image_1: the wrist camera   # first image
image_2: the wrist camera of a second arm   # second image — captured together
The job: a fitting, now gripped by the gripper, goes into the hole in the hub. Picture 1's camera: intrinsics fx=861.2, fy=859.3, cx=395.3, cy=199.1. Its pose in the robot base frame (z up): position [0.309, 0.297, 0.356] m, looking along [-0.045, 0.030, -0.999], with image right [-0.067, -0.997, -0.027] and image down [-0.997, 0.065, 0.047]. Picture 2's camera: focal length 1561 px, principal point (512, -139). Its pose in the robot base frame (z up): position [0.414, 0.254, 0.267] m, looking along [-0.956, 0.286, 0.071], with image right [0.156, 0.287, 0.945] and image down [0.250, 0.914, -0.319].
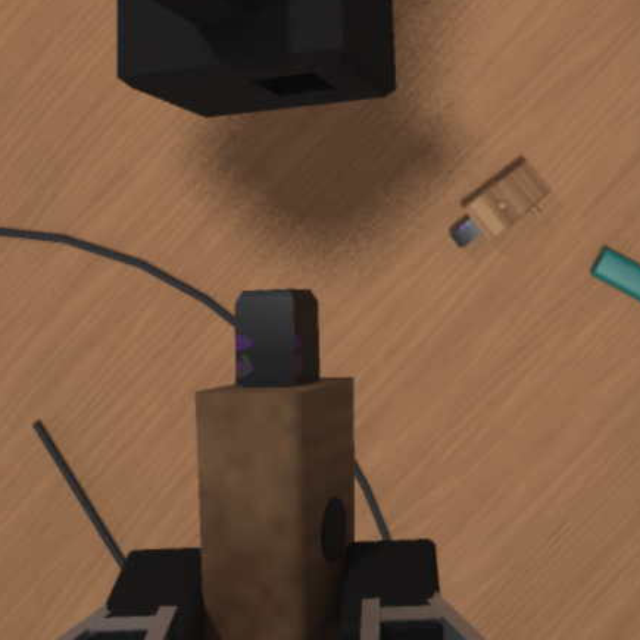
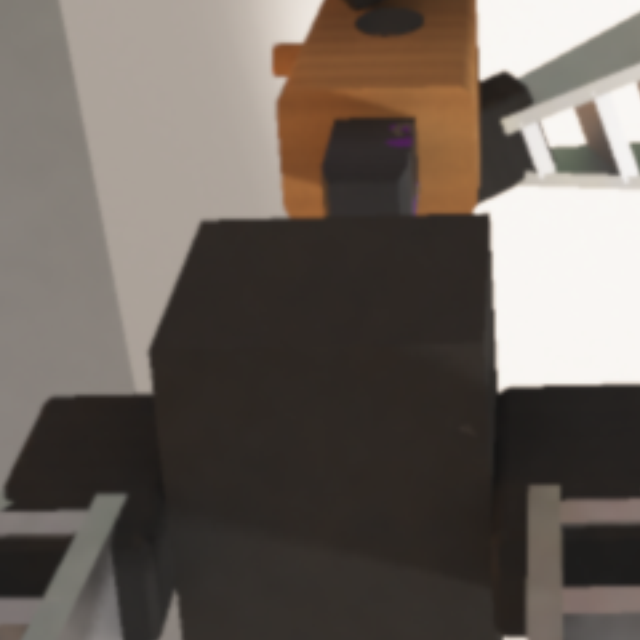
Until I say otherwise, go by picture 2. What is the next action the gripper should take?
Shift the fitting 2.8 mm right and 5.4 mm to the near side. Then push it straight in.

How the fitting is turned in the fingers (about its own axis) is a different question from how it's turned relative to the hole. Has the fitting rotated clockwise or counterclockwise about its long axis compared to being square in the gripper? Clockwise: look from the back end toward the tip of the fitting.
counterclockwise
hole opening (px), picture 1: (294, 84)
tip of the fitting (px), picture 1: (277, 289)
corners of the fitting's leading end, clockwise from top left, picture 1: (242, 290), (289, 288), (310, 289), (265, 291)
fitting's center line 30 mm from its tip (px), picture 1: (282, 554)
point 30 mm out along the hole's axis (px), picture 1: (302, 346)
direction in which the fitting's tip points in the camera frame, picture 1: [-0.04, -0.99, 0.12]
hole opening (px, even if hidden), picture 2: (381, 323)
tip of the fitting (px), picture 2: (364, 214)
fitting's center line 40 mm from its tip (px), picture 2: (403, 31)
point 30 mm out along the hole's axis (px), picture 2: (414, 128)
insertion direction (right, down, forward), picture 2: [-0.01, 0.28, -0.96]
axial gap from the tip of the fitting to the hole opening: 23.4 mm
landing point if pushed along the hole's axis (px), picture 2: (329, 383)
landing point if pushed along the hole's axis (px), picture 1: (272, 96)

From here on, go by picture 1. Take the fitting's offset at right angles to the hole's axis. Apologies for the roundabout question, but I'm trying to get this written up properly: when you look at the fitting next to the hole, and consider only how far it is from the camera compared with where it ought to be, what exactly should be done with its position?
Move it closer to the camera
